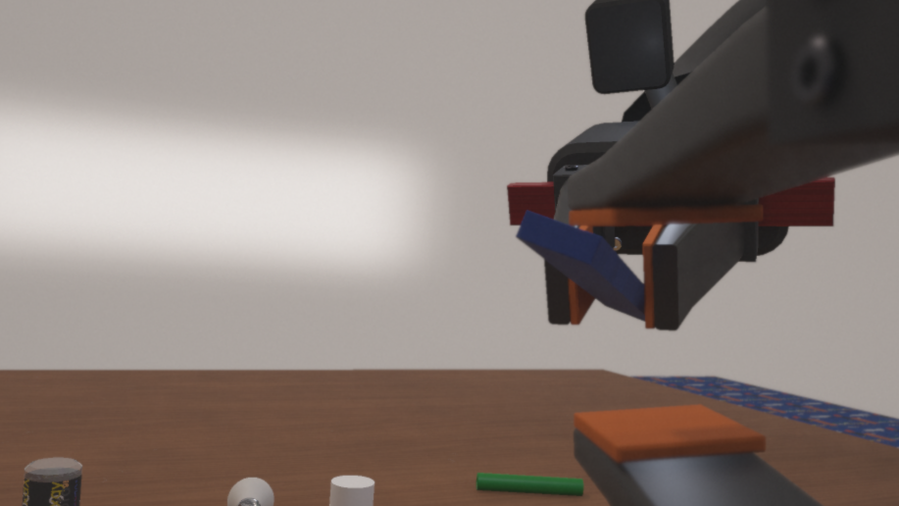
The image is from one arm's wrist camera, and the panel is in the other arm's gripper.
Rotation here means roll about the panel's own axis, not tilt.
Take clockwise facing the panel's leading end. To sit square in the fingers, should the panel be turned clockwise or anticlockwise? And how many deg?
anticlockwise, 19 deg
